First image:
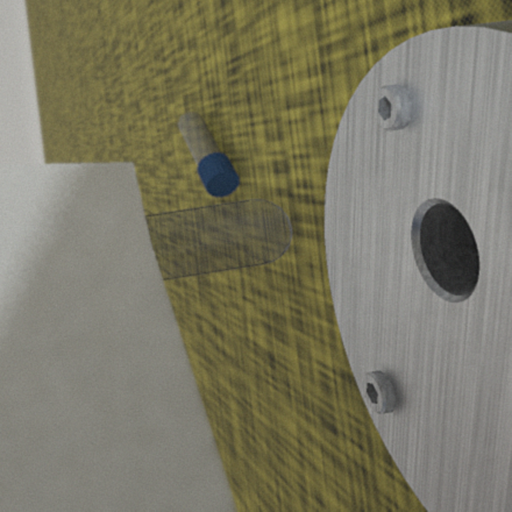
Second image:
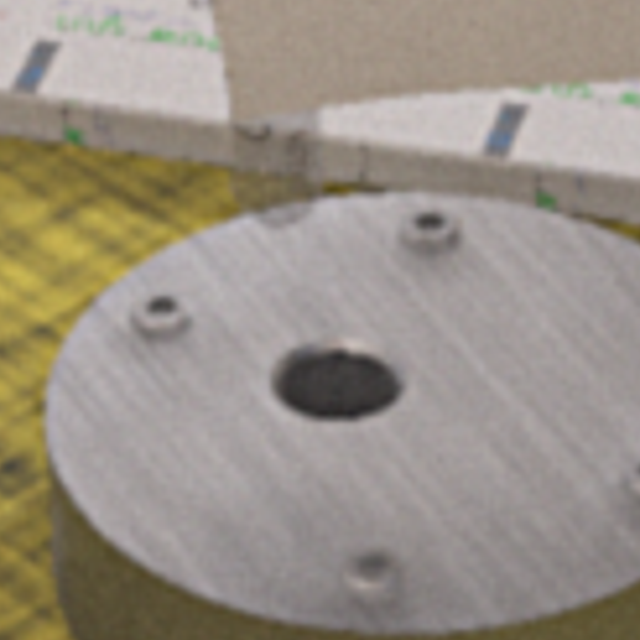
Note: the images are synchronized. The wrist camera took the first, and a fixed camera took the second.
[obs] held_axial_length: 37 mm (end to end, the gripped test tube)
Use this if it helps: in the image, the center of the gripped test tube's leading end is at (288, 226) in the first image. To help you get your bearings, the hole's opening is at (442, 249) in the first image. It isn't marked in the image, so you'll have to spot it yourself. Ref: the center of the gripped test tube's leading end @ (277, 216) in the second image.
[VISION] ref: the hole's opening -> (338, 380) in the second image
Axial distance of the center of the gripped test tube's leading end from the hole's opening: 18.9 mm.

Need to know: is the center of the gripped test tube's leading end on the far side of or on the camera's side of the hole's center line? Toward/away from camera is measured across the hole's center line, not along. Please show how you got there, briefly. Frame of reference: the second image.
The second image: leading end at (277, 216), hole at (338, 380)
The first image: leading end at (288, 226), hole at (442, 249)
Let g be the gap along the axis, d the offset away from the second image's camera, and s the offset to the right in the second image
s ≈ -5.7 mm
In the second image it looks 16.0 mm out along the axis: 0.79 g + 0.61 d = 16.0
In the first image it looks 16.9 mm out along the axis: 0.84 g - 0.44 d - 0.32 s = 16.9
Solving: g = 18.9 mm, d = 1.8 mm
Answer: far side
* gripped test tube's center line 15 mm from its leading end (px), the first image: (177, 244)
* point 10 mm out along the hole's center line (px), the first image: (369, 260)
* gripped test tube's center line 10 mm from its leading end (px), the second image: (275, 133)
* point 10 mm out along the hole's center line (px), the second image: (337, 299)
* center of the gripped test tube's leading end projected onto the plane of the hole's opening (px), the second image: (279, 370)
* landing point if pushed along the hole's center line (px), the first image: (423, 208)
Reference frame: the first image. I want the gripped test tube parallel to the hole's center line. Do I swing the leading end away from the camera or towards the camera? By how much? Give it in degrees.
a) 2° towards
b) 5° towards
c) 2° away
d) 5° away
c
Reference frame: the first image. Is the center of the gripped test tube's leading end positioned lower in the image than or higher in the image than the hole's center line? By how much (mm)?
higher, 5.6 mm
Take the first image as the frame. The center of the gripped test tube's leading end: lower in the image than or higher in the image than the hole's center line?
higher
